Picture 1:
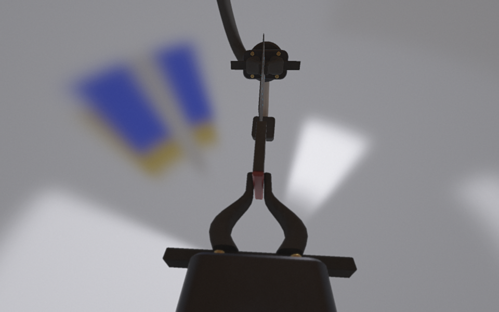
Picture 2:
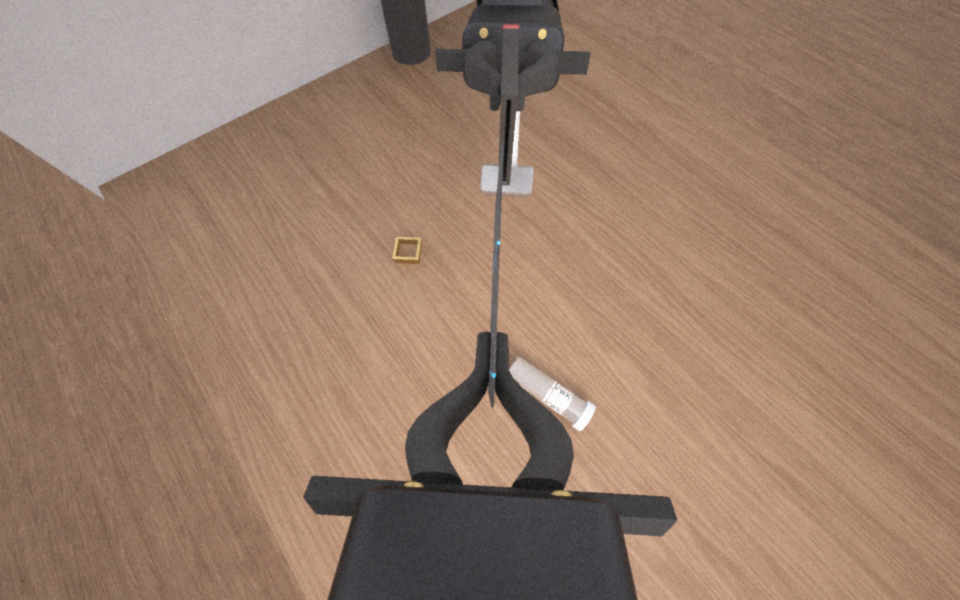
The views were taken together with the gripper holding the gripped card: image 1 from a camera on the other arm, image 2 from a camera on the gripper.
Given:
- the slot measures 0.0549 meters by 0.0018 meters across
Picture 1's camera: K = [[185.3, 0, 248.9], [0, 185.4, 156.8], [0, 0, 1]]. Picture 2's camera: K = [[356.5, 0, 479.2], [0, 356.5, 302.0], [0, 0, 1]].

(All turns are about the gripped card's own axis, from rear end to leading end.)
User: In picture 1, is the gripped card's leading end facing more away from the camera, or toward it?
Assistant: Toward
